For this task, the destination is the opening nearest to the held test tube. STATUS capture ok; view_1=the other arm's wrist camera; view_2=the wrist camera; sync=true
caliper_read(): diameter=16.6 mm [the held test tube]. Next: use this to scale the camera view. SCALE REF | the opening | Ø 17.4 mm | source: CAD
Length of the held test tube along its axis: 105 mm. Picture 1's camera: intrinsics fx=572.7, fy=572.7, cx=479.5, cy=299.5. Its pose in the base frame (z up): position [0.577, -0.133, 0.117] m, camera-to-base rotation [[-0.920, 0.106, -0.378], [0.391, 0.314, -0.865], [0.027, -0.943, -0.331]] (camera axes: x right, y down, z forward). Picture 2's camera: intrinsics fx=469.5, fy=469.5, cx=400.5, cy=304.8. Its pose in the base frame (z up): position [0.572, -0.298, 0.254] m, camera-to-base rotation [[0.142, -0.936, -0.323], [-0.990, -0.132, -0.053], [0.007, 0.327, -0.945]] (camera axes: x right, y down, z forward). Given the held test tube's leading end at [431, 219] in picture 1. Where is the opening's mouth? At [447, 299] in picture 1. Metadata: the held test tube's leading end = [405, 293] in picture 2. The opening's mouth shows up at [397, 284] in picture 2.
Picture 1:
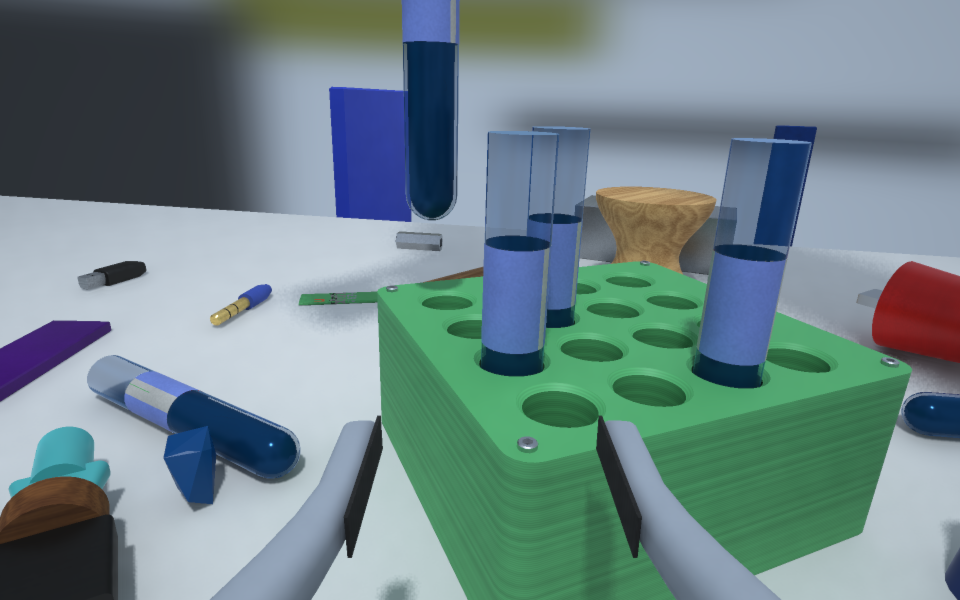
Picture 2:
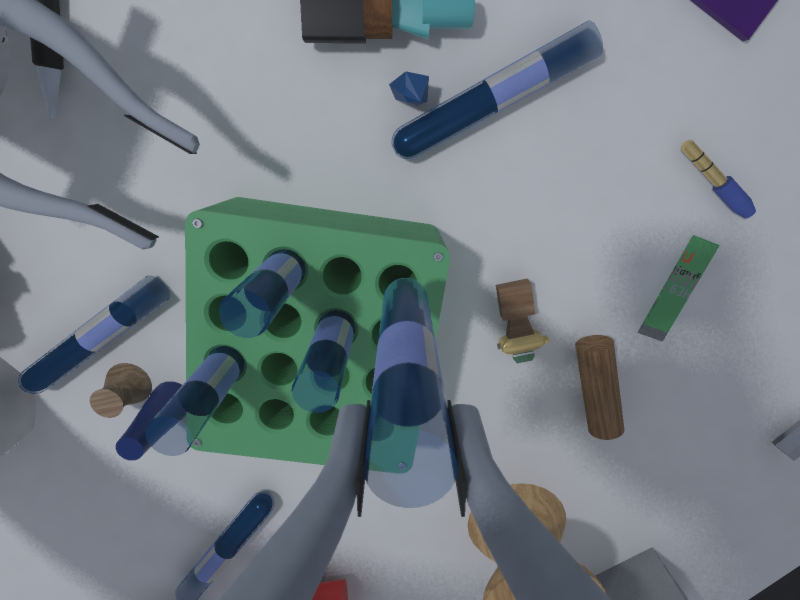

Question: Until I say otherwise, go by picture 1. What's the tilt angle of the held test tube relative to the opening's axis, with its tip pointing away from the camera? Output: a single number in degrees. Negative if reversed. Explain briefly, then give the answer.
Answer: If it were straight, the held test tube would be seen about 79° from end-on
It's seen about 78° from end-on
Its rear end leans 79 - 78 = 1° toward the camera, so its tip points away from the camera
Final answer: +1
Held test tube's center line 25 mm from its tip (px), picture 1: [431, 140]
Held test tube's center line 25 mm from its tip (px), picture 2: [405, 315]
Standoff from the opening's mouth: 27.5 mm
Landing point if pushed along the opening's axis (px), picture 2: [404, 274]
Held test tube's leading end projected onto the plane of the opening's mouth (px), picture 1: [431, 299]
